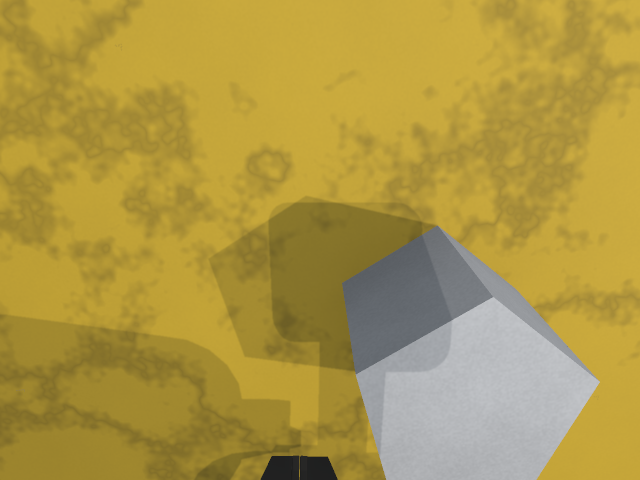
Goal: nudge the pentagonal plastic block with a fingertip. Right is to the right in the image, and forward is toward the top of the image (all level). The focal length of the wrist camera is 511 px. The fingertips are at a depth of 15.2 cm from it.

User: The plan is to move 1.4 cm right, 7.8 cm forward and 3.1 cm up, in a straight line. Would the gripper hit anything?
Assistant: Yes.

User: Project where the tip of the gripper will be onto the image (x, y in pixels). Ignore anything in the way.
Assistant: (366, 255)
